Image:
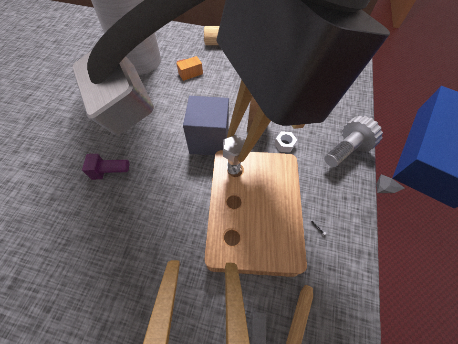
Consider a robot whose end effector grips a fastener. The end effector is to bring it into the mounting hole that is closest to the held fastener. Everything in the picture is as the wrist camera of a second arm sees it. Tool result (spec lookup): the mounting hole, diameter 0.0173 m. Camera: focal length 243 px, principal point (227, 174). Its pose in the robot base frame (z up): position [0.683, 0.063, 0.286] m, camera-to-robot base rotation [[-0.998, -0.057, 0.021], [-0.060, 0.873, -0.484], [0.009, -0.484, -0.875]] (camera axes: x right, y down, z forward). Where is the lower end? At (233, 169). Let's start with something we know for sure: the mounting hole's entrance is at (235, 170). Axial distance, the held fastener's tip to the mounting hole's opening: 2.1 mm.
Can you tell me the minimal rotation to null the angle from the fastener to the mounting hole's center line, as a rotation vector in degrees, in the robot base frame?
[-2, 0, 0]
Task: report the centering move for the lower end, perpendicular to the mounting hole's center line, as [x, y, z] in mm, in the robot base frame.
[-2.3, -0.2, 0.0]
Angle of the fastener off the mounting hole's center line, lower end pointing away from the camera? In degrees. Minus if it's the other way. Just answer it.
-2
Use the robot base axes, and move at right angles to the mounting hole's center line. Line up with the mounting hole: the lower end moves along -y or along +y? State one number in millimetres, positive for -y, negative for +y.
0
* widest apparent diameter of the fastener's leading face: 12 px
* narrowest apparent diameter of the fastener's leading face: 10 px
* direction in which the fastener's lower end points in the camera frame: [-0.01, 0.52, 0.85]
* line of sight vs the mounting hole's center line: 30°
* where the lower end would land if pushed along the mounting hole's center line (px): (233, 170)
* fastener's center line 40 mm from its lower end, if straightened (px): (234, 150)
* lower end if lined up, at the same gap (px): (235, 169)
